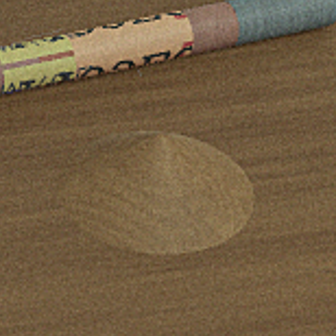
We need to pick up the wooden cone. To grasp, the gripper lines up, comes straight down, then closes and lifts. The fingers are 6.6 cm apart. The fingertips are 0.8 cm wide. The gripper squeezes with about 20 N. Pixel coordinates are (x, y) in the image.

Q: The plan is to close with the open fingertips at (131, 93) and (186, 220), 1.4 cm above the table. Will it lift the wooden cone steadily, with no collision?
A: No
